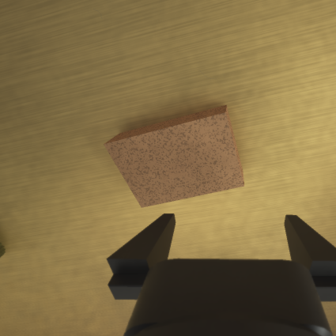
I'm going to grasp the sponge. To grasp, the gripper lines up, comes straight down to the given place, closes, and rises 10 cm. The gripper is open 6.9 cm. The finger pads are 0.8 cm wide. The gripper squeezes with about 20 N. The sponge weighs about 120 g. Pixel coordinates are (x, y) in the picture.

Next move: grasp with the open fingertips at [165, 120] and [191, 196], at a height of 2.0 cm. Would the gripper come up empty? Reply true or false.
false
